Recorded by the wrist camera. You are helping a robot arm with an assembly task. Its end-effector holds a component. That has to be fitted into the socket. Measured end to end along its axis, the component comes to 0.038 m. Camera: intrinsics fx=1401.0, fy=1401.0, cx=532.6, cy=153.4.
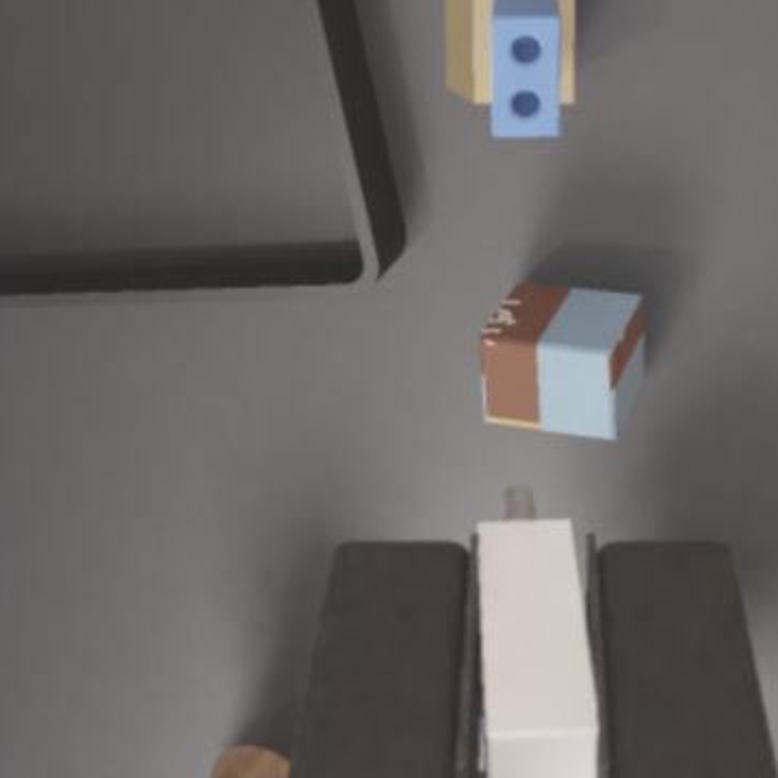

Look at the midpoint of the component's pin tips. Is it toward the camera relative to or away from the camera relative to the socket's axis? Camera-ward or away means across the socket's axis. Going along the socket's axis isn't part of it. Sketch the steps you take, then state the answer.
Tip at [518, 527], socket at [526, 78]
Gap along the axis ≈ 61.2 mm
Pushed straight in, it lands at [513, 269]
Its miss has a component of 191.1 px away from the camera
Scale that way ≈ 6.41 px/mm
Offset = 191.1 / 6.41 = 29.8 mm
So: Away
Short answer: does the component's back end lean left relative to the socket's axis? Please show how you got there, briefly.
Tip at [518, 527]
30 mm back along its center line: [536, 741]
If it were straight, that would be at [522, 741]
The difference has a component of 14.3 px right
At about 11.45 px/mm, that's 14.3 / 11.45 = 1.2 mm
Its back end leans asin(1.2 / 30) = 2° that way, so its tip points left
So: No
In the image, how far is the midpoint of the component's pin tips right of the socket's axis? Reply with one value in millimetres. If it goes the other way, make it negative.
-2.7
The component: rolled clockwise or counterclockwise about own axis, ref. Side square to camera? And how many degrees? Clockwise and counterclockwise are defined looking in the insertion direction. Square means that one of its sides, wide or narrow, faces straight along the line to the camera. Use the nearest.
Clockwise, 4°
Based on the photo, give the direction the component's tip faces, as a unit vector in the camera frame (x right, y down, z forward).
[-0.06, -0.38, 0.92]
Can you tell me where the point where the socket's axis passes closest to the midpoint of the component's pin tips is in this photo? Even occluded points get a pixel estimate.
[536, 278]
